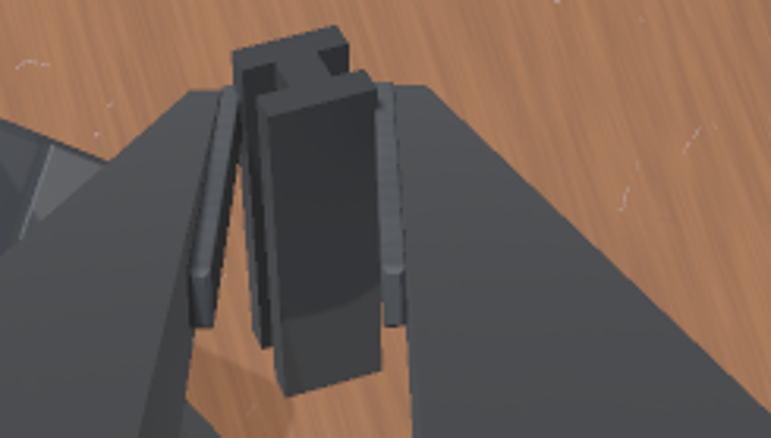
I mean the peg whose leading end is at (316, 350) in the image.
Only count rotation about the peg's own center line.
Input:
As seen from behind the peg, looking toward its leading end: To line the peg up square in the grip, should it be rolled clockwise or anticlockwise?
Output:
clockwise

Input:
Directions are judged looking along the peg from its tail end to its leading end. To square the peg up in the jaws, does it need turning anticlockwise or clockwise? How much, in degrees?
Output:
20° clockwise

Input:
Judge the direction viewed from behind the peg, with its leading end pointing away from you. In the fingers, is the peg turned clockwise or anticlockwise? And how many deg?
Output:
20° anticlockwise
